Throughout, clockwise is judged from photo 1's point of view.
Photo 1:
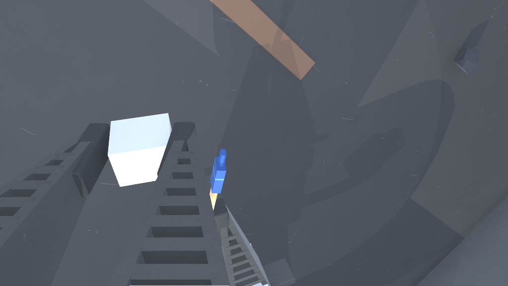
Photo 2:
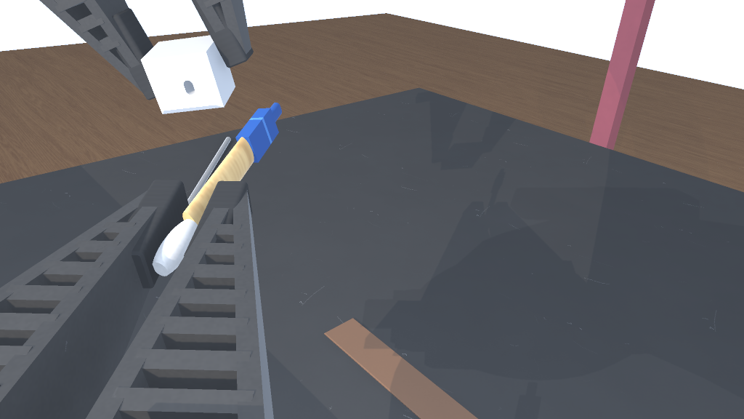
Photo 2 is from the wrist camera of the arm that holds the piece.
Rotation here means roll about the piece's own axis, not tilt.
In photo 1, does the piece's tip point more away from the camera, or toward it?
Toward
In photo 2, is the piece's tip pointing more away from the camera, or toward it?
Away
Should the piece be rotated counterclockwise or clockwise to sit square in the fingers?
Counterclockwise
